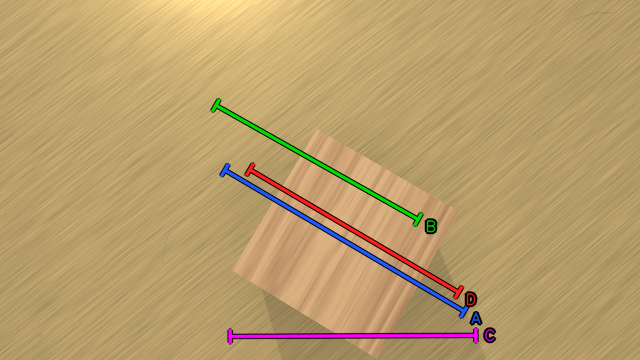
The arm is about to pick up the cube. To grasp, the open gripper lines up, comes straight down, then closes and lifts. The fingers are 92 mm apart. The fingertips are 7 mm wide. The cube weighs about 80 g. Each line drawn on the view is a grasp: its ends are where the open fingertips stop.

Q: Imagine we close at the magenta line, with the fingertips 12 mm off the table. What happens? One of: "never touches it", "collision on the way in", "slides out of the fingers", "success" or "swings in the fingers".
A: slides out of the fingers
